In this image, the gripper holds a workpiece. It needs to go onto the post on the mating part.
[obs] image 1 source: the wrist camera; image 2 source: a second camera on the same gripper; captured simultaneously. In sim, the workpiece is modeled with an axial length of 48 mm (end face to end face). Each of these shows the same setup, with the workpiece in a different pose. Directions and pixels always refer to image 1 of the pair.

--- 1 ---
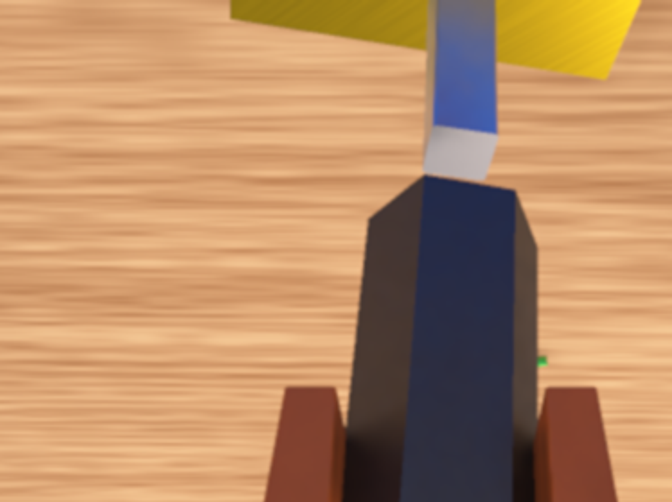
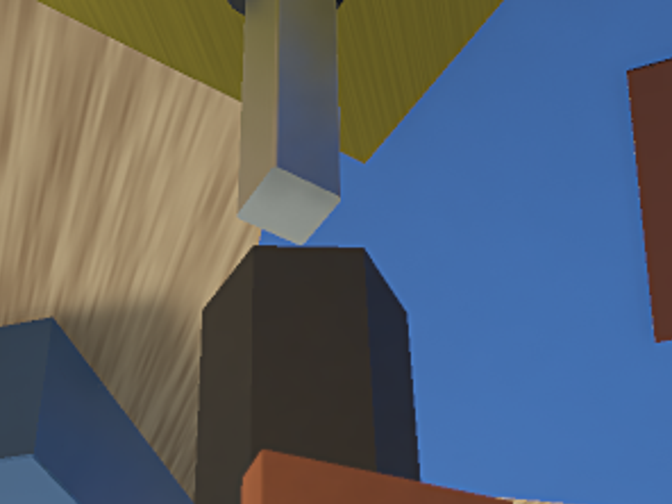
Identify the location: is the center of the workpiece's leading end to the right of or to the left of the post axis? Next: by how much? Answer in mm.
0.6 mm left
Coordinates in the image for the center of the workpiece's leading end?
(454, 230)
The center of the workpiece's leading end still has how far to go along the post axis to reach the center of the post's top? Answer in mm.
15.5 mm

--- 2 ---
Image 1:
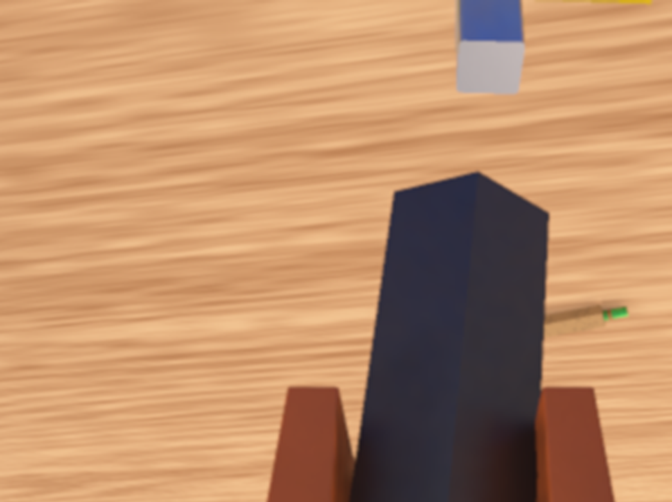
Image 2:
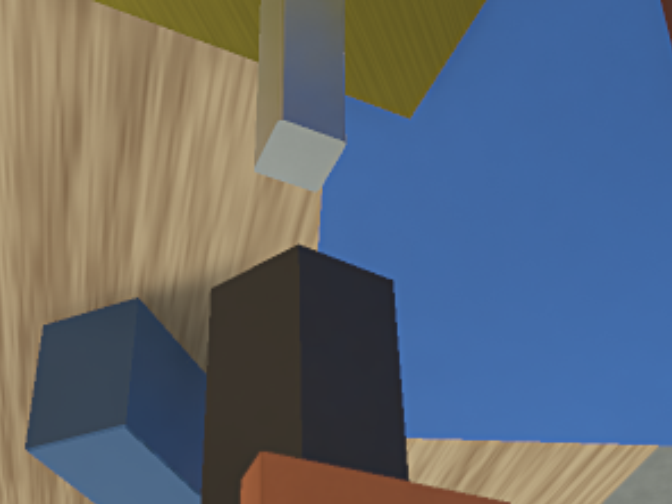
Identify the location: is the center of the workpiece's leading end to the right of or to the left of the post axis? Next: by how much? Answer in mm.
3.9 mm left
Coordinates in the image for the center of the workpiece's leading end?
(466, 228)
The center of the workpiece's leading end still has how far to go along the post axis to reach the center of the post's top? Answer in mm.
29.5 mm

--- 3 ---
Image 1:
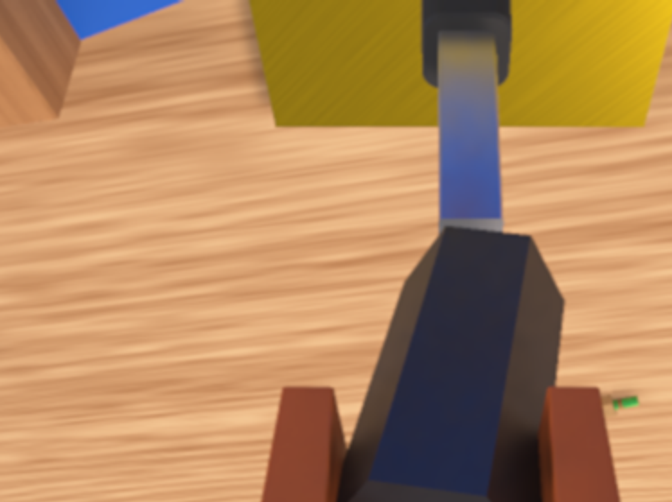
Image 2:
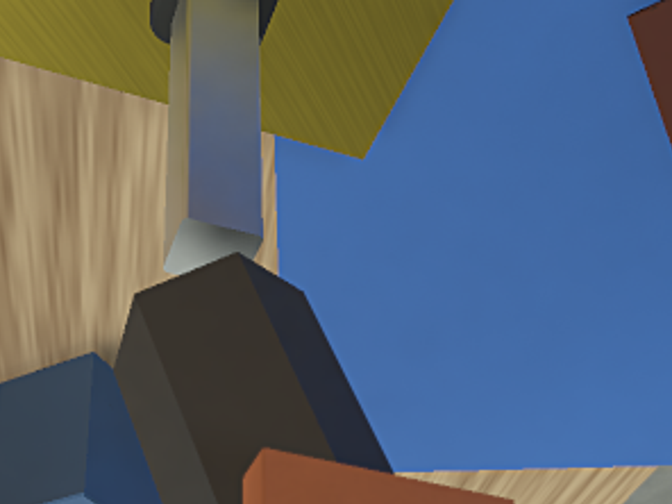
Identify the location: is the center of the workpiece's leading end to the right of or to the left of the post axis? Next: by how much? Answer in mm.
1.8 mm right
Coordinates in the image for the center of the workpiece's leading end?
(484, 290)
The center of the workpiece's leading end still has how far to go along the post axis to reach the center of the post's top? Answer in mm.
9.2 mm

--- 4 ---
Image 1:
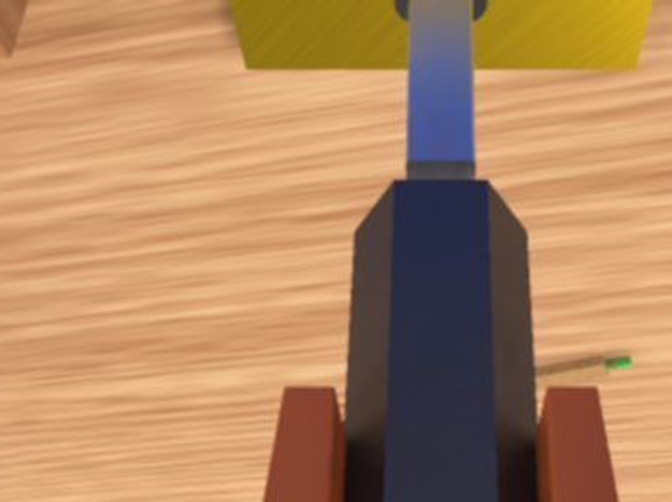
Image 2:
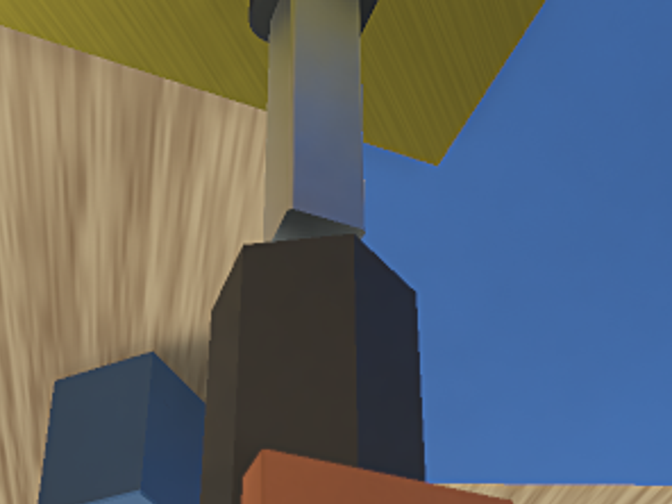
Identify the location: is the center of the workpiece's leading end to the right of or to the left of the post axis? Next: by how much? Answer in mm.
0.0 mm
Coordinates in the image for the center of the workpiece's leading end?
(440, 229)
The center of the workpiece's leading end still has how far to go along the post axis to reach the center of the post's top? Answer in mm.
7.8 mm

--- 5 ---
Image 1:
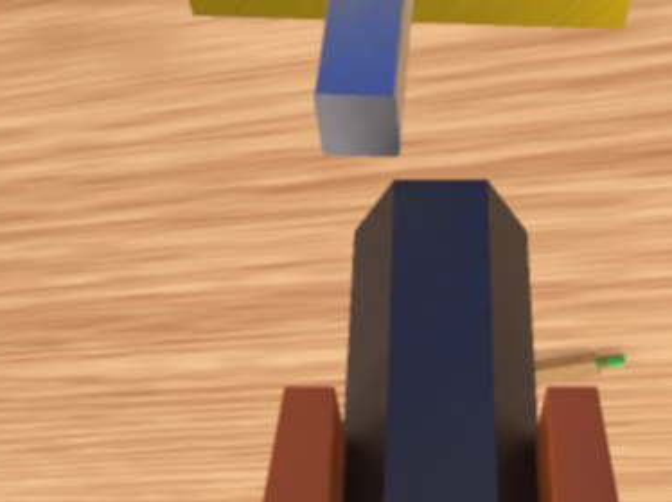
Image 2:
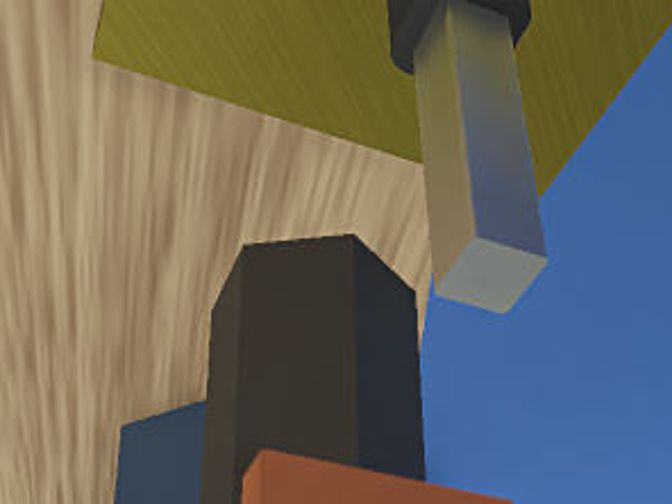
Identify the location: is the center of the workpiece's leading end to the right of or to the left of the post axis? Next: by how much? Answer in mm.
11.4 mm right
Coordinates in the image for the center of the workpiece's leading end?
(440, 229)
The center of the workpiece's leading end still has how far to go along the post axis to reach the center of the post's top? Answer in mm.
0.7 mm

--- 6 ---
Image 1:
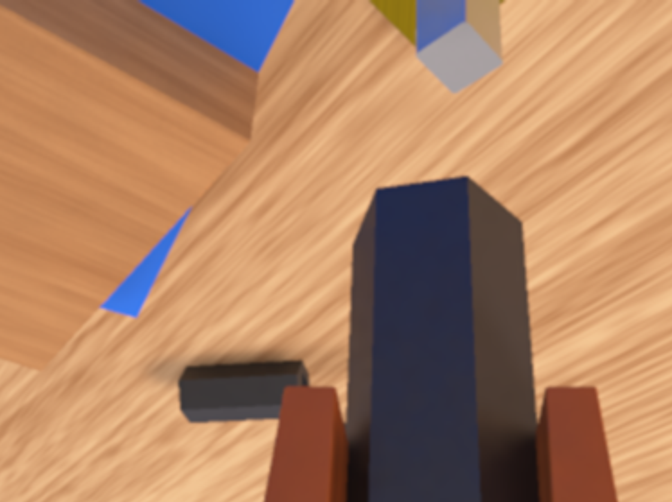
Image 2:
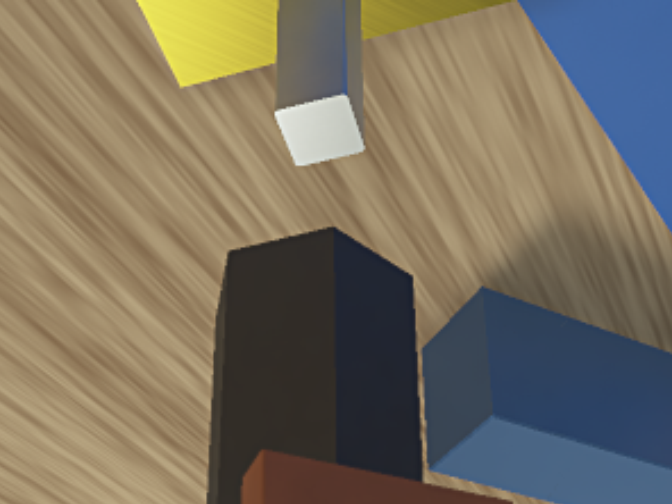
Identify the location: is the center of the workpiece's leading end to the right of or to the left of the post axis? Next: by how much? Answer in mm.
3.6 mm left
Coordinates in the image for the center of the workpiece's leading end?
(436, 231)
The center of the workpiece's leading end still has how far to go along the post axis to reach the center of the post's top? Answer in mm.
29.9 mm
